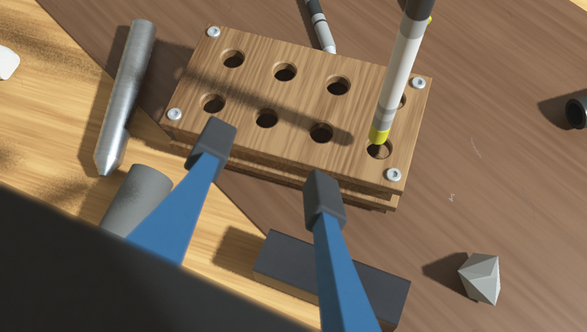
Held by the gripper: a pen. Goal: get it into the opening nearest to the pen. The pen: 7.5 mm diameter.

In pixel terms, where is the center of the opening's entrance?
(378, 147)
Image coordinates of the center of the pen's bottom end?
(377, 137)
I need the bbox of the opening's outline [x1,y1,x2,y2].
[366, 136, 390, 158]
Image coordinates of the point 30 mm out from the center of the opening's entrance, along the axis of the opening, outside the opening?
(387, 111)
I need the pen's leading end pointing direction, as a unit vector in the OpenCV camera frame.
[-0.01, 0.42, 0.91]
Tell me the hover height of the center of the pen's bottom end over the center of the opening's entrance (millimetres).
11.5
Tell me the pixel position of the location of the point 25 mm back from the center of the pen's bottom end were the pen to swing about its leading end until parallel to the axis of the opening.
(384, 105)
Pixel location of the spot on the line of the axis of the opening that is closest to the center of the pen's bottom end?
(381, 134)
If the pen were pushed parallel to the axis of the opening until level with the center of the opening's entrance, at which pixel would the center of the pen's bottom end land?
(374, 150)
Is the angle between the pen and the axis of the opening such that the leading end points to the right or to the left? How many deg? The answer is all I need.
2.2° left
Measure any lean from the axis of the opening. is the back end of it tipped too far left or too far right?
right
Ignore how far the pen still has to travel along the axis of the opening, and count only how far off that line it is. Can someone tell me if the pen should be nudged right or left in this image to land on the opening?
It should be nudged right.
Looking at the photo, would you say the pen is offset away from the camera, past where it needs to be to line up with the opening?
No
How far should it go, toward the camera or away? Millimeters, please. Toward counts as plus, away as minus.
-1.9 mm
